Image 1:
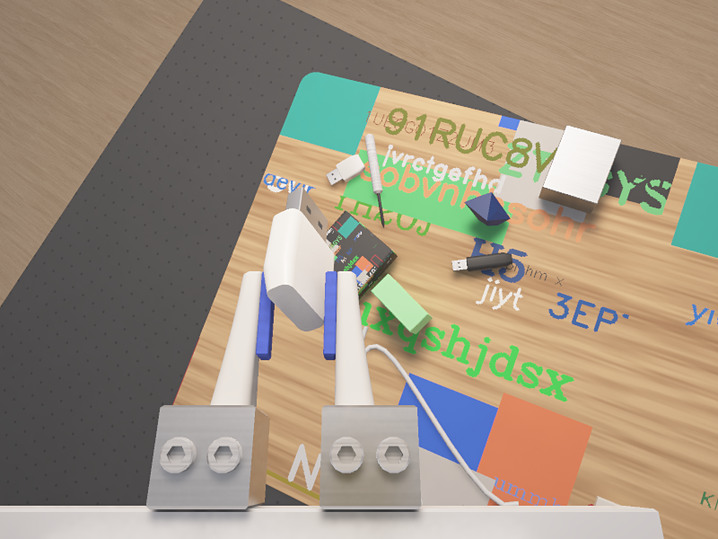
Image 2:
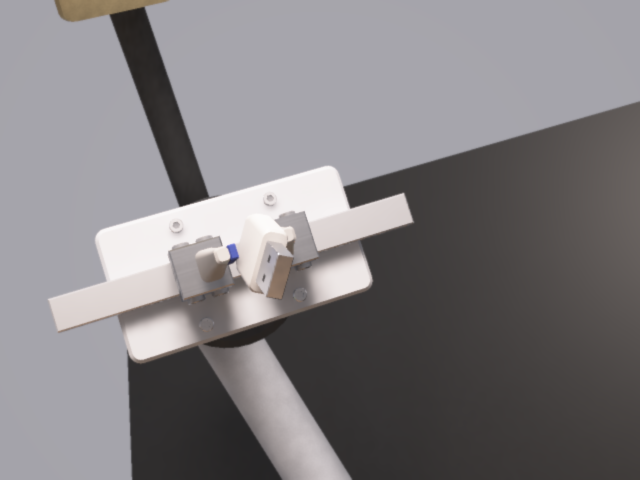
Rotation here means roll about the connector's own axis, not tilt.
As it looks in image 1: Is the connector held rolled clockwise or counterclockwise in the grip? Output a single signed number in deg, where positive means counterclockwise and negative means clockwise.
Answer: 29
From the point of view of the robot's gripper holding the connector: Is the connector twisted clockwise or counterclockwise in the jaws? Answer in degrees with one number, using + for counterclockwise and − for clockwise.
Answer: 29
